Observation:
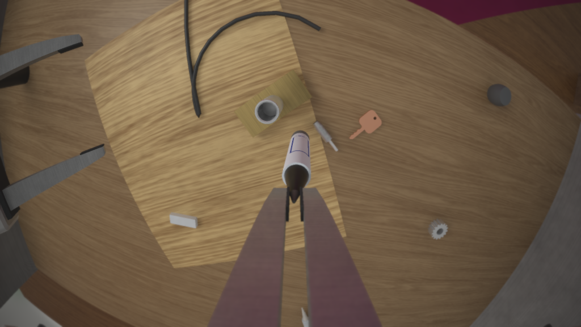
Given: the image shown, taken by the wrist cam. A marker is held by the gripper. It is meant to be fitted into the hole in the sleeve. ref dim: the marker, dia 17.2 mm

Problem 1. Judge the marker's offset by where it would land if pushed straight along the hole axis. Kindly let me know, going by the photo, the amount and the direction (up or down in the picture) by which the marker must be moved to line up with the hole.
Up, 26 mm
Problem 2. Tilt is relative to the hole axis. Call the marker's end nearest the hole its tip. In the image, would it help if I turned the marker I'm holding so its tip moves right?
No
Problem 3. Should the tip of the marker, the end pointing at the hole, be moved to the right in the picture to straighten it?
No
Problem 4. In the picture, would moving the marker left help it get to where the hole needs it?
Yes
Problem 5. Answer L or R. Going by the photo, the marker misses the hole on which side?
R
